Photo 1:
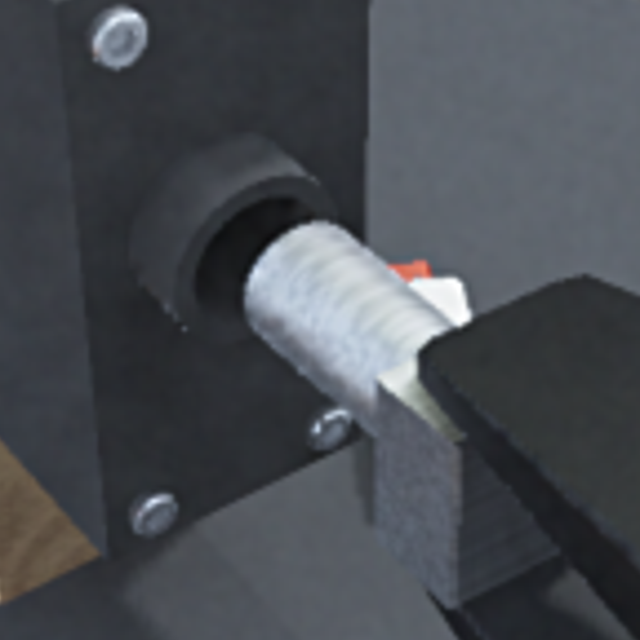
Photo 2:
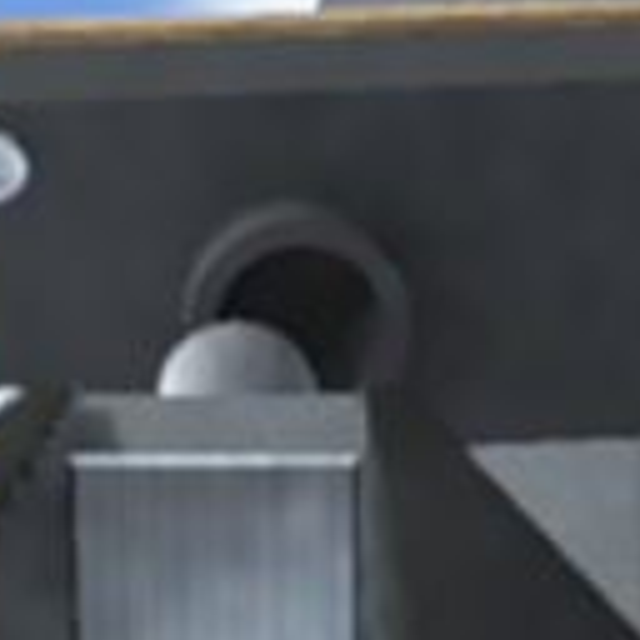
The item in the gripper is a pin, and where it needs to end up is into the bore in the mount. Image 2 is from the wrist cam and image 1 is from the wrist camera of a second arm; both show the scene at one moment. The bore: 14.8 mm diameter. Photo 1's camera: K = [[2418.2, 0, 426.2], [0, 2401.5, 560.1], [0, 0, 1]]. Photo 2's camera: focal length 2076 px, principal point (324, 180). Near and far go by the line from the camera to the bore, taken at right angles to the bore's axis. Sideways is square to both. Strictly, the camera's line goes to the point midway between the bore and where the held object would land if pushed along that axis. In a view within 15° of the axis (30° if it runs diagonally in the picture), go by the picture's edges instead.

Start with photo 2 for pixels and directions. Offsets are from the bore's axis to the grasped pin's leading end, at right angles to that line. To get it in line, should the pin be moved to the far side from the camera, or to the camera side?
To the camera side, 2 mm.
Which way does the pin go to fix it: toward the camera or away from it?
Toward the camera, 2 mm.
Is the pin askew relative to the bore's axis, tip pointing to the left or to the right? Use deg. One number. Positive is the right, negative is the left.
4
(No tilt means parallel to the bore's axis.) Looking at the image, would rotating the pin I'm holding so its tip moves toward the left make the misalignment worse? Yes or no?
No
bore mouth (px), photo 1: (257, 260)
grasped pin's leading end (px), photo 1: (301, 282)
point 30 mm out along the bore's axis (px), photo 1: (441, 434)
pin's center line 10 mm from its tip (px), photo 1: (363, 335)
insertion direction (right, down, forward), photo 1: [-0.60, -0.60, 0.53]
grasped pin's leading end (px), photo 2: (237, 396)
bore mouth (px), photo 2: (300, 326)
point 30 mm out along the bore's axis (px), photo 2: (323, 456)
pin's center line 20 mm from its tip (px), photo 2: (226, 493)
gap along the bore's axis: 11 mm
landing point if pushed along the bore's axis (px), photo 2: (234, 353)
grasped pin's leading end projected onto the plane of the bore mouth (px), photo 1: (237, 222)
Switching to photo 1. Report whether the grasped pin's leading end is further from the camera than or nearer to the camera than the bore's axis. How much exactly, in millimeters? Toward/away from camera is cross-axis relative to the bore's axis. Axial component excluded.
6 mm nearer
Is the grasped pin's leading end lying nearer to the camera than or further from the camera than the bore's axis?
nearer
